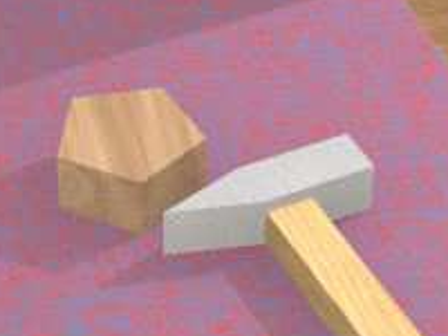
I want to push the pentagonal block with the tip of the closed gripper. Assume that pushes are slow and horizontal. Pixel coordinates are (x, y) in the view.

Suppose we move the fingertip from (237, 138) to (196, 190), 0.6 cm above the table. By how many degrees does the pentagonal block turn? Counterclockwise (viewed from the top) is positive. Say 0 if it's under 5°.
-22
